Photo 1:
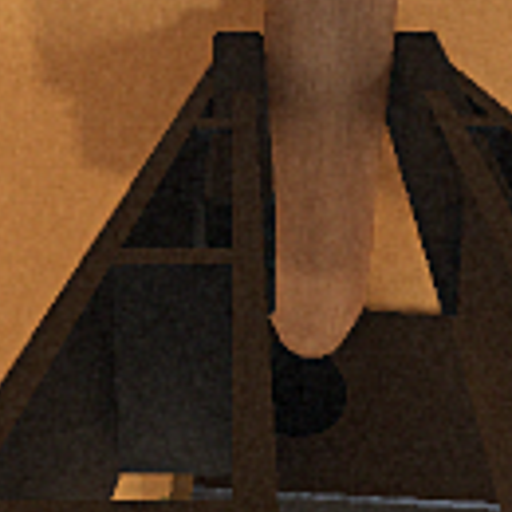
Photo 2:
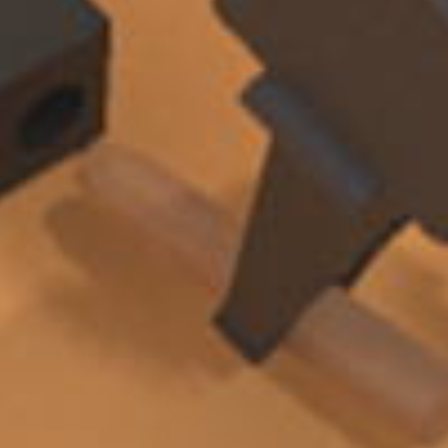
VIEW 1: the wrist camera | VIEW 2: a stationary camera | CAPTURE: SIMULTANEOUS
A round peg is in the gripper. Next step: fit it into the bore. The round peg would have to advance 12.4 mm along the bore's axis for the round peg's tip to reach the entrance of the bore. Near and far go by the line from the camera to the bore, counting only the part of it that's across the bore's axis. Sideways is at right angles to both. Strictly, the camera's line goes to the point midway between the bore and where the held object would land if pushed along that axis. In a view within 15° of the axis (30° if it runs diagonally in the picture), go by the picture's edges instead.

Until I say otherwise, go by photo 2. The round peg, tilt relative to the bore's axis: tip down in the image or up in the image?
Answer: down
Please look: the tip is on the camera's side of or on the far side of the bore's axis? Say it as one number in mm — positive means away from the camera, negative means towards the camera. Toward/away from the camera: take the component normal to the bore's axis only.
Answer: -0.2
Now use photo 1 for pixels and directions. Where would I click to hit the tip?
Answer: (310, 327)
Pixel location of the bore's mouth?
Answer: (291, 387)
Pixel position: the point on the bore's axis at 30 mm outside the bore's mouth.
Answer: (324, 233)
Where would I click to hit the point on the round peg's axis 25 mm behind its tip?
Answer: (318, 201)
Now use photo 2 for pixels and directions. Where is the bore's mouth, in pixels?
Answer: (51, 116)
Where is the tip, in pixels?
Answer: (93, 163)
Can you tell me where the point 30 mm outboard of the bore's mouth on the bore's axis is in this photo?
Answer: (162, 224)
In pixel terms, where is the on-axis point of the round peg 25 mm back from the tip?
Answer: (199, 238)
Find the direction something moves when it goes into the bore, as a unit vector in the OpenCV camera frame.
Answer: [-0.58, -0.62, 0.53]
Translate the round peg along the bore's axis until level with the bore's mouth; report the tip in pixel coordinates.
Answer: (48, 119)
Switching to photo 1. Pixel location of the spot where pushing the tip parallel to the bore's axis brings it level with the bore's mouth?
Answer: (297, 386)
